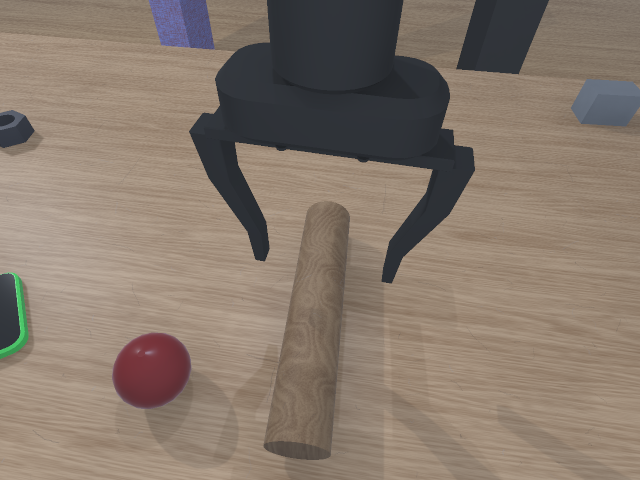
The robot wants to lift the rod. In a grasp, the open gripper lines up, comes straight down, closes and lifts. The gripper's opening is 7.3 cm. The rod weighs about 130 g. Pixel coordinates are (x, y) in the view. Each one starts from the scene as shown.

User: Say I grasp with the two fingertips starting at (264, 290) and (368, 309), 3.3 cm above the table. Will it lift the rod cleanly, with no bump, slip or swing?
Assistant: No

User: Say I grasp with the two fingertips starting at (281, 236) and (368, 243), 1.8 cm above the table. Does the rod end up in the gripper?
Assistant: Yes

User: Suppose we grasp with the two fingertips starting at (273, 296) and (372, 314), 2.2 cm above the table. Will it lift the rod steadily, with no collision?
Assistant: Yes

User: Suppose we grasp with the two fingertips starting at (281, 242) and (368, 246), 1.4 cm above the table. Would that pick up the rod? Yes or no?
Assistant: Yes

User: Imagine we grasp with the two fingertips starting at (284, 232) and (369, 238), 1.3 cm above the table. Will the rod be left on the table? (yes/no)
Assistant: no
